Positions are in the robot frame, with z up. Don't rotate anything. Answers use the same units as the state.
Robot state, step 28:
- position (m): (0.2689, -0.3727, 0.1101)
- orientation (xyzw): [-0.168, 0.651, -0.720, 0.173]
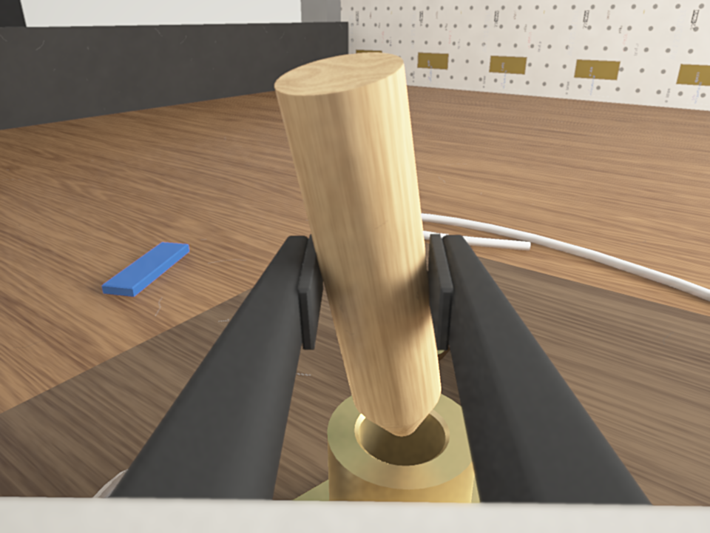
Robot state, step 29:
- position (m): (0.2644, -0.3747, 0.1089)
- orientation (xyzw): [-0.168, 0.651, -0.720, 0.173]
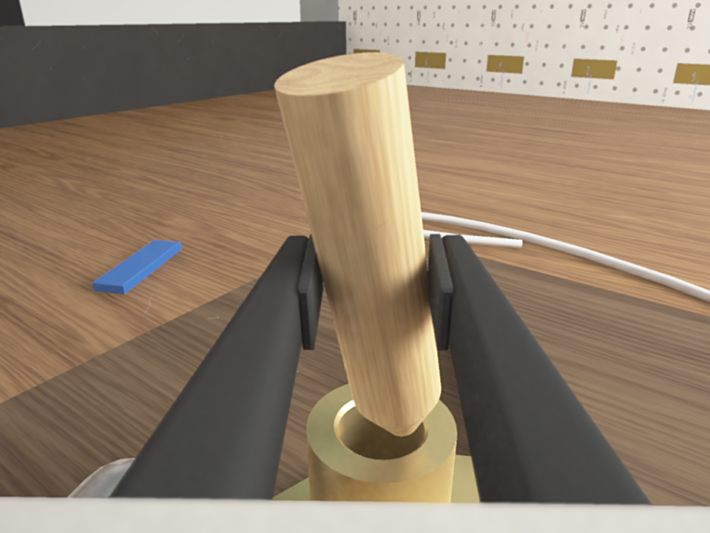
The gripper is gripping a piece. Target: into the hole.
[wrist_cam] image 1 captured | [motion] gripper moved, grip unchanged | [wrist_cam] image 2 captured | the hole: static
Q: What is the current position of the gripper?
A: (0.2644, -0.3747, 0.1089)

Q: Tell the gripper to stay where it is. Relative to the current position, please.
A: (0.0000, 0.0000, 0.0000)

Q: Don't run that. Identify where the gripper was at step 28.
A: (0.2689, -0.3727, 0.1101)
